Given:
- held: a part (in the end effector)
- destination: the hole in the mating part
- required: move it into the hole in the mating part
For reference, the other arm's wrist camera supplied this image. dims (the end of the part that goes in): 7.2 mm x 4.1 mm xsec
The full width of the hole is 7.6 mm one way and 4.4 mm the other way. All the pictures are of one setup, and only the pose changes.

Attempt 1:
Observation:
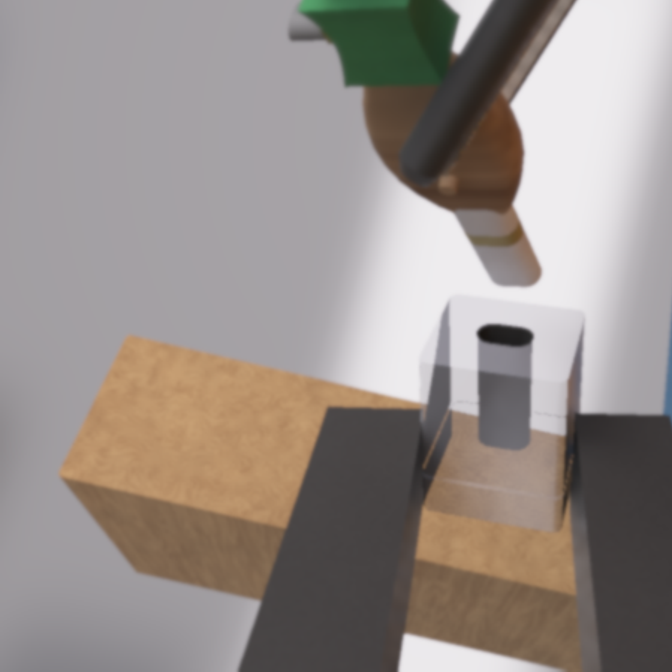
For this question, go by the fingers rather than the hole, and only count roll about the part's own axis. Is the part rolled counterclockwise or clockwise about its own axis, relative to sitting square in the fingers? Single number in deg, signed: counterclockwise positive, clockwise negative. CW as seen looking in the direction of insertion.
-5
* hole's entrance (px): (505, 334)
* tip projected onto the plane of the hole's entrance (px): (515, 335)

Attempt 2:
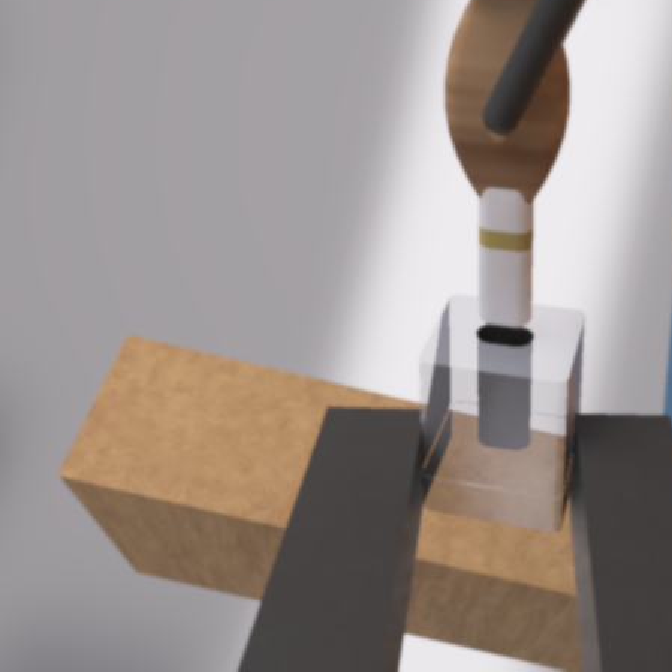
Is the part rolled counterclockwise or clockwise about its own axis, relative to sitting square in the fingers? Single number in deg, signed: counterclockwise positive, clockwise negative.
0
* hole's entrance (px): (505, 334)
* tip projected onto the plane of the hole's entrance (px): (505, 334)

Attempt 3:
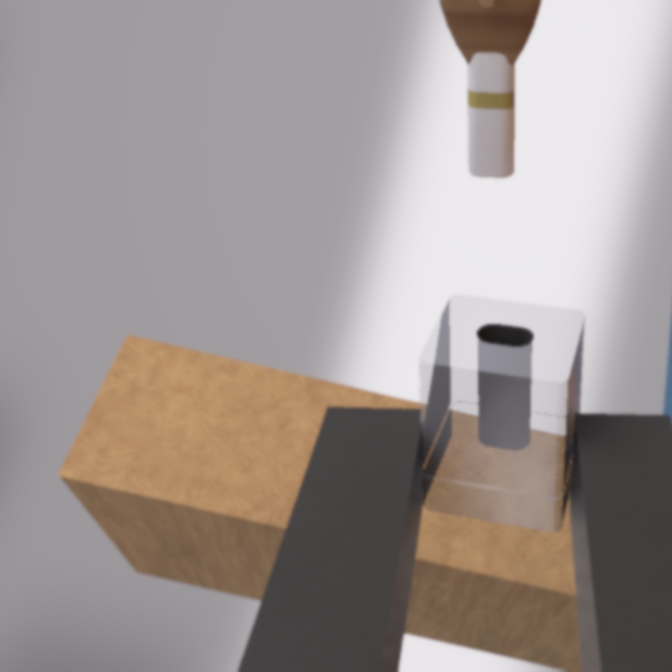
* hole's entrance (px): (505, 334)
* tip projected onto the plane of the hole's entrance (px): (491, 245)

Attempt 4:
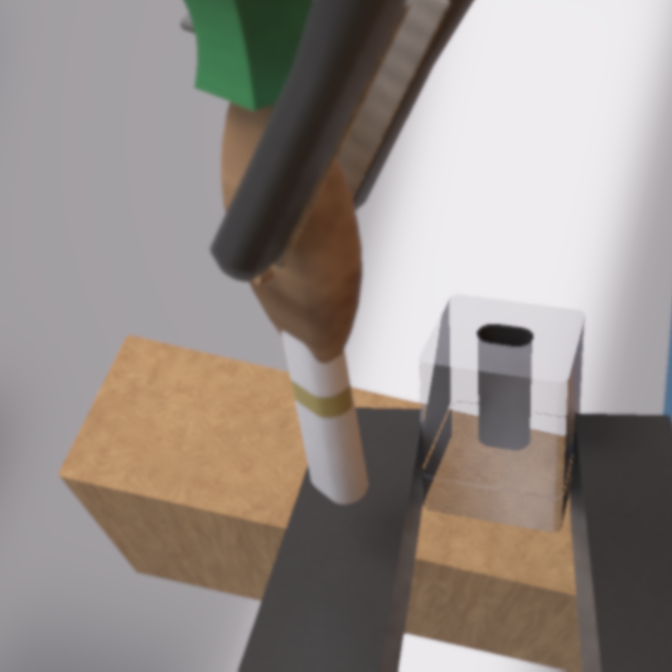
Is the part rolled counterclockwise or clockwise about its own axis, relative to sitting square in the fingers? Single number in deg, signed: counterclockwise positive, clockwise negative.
-31
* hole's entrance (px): (505, 334)
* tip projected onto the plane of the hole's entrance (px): (340, 486)

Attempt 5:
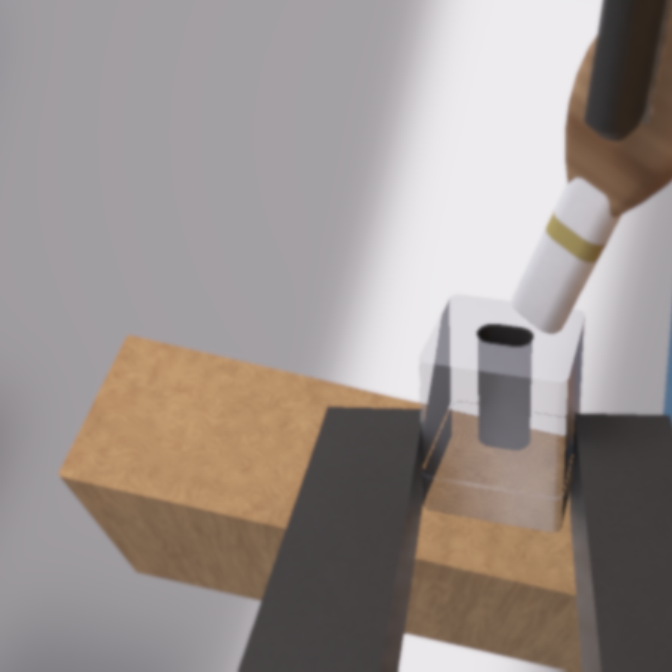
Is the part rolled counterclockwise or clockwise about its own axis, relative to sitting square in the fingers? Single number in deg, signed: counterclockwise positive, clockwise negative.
-4
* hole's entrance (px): (505, 334)
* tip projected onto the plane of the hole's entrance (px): (534, 388)

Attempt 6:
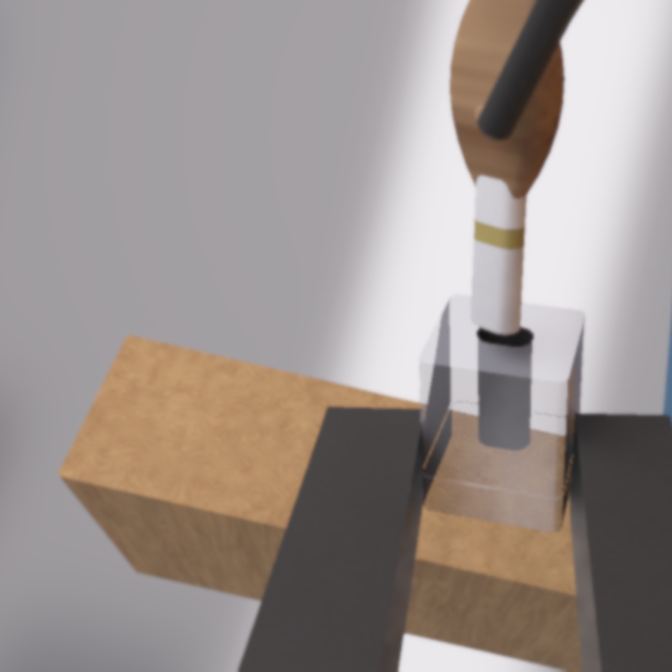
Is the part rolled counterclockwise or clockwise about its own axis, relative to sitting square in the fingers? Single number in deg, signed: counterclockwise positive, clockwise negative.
-25
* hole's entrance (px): (505, 334)
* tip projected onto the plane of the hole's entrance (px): (495, 350)

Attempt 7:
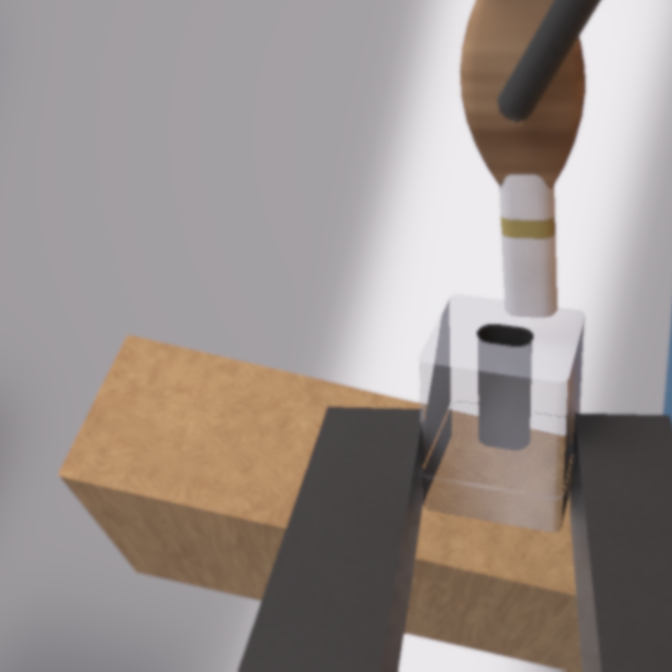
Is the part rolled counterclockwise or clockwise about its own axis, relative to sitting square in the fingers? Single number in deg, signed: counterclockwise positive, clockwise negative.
6
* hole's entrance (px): (505, 334)
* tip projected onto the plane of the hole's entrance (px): (530, 338)
